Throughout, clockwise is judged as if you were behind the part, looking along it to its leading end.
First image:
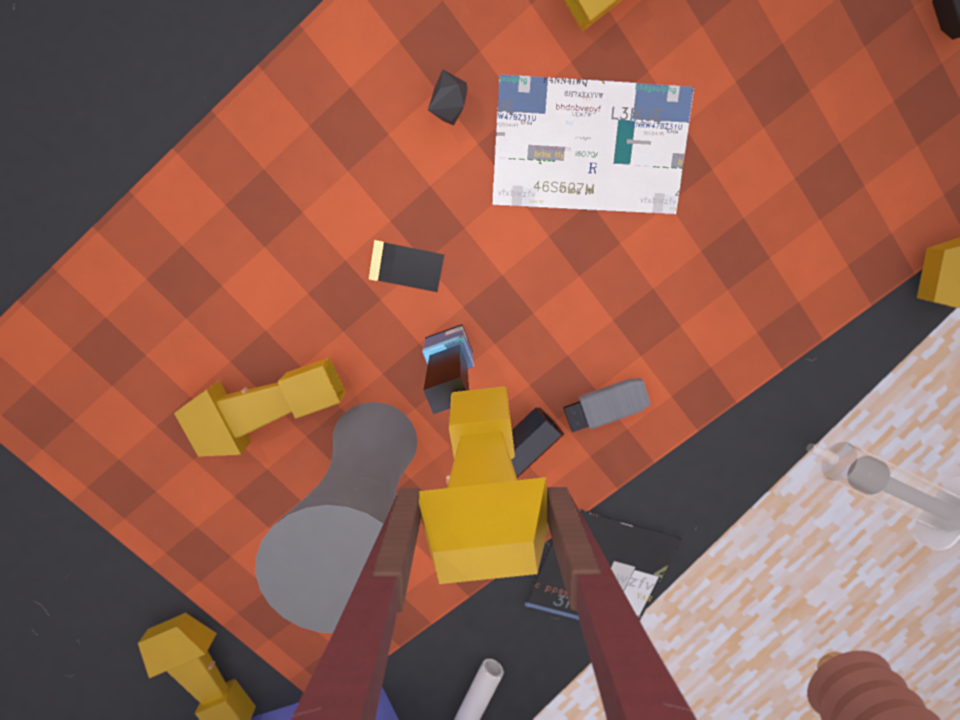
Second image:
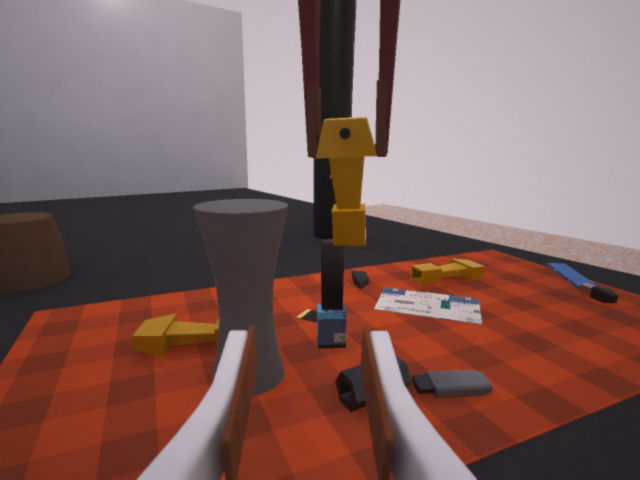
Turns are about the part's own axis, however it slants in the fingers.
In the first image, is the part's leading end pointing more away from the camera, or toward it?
Away
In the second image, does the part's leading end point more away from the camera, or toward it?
Away
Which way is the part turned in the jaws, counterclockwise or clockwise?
Counterclockwise
